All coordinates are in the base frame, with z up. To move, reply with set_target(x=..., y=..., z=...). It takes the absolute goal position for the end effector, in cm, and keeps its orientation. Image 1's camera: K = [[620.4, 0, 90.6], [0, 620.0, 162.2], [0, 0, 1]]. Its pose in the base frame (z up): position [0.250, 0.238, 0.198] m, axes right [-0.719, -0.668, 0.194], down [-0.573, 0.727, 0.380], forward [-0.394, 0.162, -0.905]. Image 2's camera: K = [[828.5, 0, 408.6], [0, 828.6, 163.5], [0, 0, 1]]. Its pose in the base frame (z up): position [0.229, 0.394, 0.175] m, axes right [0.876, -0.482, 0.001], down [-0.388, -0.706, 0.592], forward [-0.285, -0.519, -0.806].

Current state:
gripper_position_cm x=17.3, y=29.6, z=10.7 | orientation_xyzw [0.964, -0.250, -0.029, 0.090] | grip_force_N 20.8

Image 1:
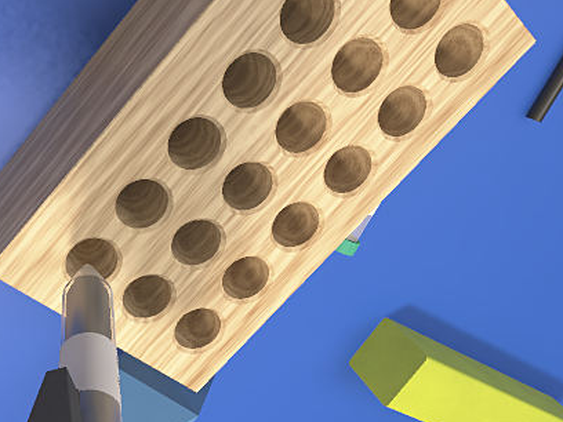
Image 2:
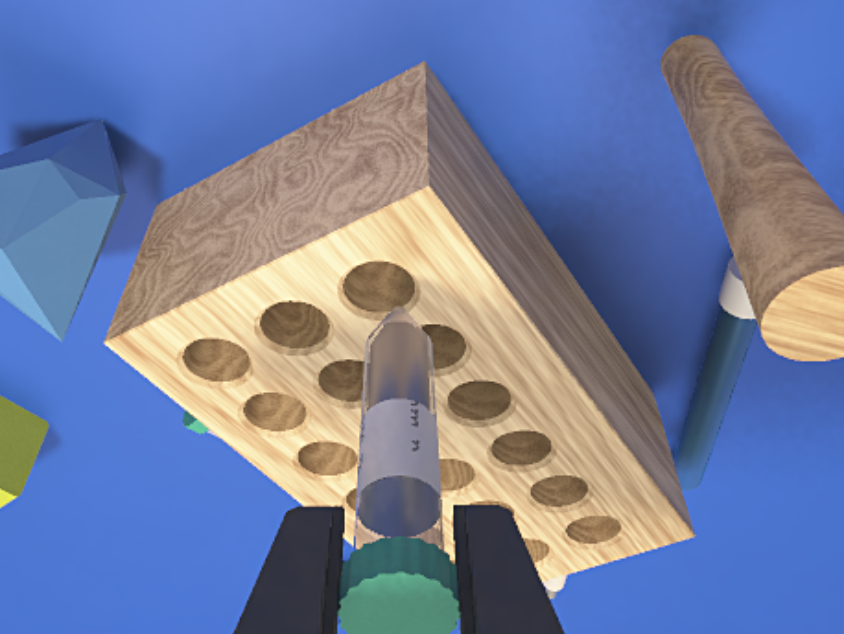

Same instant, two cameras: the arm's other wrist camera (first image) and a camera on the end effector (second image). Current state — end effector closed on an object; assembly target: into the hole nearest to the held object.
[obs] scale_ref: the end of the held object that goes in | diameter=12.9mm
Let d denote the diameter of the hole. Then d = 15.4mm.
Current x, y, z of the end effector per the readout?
x=17.3, y=29.6, z=10.7
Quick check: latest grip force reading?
20.8 N
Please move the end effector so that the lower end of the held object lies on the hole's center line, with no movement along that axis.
set_target(x=16.8, y=29.7, z=10.7)
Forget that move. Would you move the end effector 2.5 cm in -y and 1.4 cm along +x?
set_target(x=18.7, y=27.1, z=10.7)
